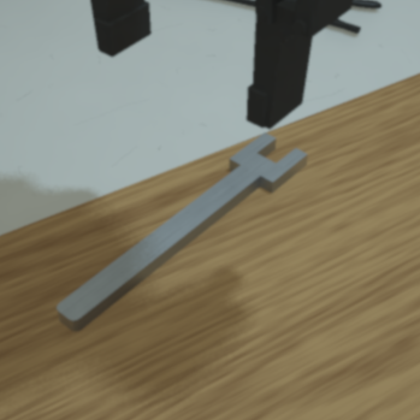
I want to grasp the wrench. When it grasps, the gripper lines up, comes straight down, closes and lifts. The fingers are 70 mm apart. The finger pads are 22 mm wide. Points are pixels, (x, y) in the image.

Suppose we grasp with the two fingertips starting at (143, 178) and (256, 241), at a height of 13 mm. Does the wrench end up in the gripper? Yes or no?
No
